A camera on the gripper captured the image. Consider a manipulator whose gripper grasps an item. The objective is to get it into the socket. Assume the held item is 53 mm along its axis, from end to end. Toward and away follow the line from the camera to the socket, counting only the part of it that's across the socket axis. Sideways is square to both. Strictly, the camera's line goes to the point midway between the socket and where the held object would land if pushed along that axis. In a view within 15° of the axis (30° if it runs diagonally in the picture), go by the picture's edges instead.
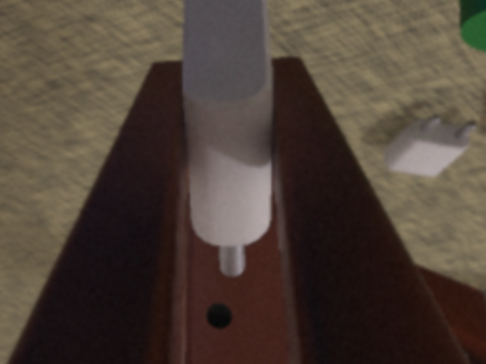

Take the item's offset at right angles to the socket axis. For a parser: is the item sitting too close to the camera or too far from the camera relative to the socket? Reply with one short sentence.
It is too far from the camera.

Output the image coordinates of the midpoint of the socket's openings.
[219, 267]

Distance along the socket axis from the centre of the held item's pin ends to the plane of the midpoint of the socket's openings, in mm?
12.0 mm

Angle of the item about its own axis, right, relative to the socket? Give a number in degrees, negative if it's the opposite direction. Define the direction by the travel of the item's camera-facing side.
0

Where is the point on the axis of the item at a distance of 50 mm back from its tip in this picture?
[226, 39]

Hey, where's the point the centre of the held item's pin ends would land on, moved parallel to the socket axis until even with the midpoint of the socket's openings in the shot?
[218, 249]

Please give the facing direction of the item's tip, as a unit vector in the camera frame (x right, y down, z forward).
[-0.01, 0.76, 0.65]

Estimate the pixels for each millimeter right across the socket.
5.2

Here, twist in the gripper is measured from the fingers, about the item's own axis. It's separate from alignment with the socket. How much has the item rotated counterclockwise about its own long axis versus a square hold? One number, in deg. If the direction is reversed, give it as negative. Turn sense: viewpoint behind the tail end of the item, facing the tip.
0

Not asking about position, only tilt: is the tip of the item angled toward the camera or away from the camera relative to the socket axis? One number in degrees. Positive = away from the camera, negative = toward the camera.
-1

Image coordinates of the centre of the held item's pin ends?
[231, 221]

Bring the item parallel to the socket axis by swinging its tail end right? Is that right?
Yes

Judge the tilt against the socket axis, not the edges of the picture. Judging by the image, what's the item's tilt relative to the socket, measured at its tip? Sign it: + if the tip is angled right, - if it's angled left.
15°

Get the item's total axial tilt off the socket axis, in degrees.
15 degrees

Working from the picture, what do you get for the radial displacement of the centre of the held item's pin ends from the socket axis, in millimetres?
3.5 mm
